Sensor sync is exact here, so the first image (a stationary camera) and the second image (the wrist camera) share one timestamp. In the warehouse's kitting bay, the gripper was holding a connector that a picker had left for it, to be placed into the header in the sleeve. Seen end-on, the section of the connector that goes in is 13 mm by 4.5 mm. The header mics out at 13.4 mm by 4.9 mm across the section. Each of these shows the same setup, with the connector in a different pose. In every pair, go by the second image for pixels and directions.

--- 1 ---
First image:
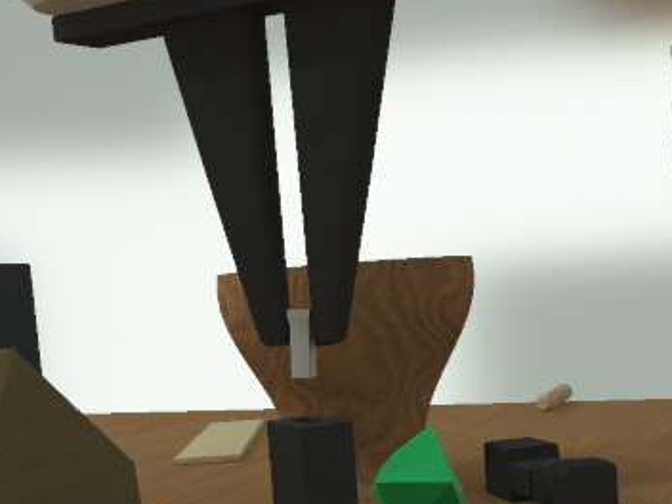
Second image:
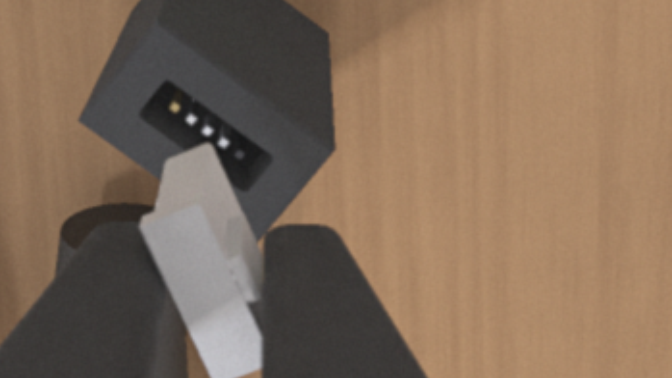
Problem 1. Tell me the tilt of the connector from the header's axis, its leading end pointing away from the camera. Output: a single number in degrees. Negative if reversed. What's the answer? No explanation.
2
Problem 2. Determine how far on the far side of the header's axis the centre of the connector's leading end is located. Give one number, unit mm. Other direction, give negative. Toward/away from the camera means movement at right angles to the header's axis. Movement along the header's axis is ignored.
2.8
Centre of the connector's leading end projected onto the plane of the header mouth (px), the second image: [224, 166]

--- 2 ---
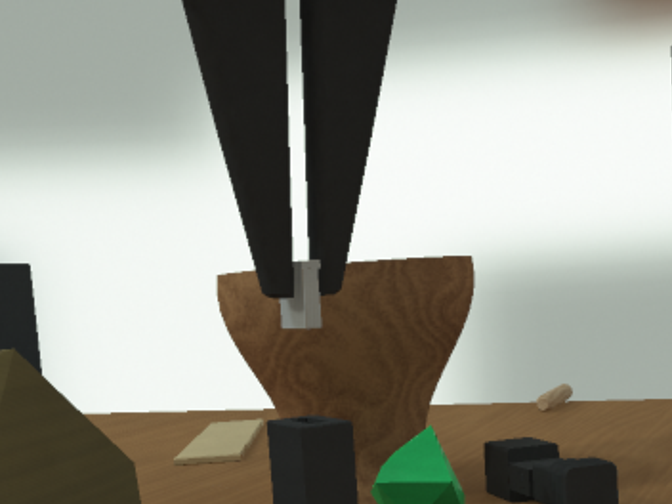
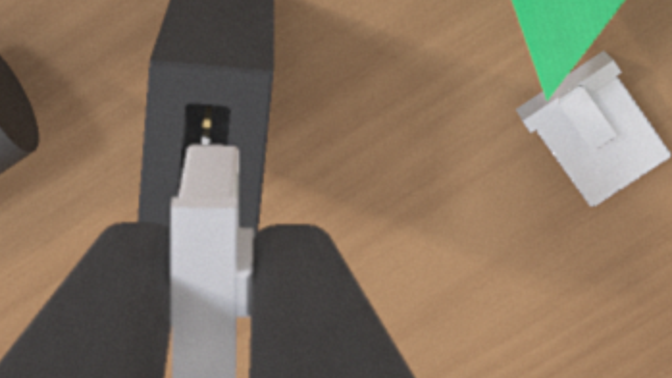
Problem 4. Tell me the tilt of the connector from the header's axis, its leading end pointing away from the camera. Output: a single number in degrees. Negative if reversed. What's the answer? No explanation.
0
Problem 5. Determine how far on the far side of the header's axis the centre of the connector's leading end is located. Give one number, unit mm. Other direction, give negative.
-3.9
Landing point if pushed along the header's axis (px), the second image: [222, 131]
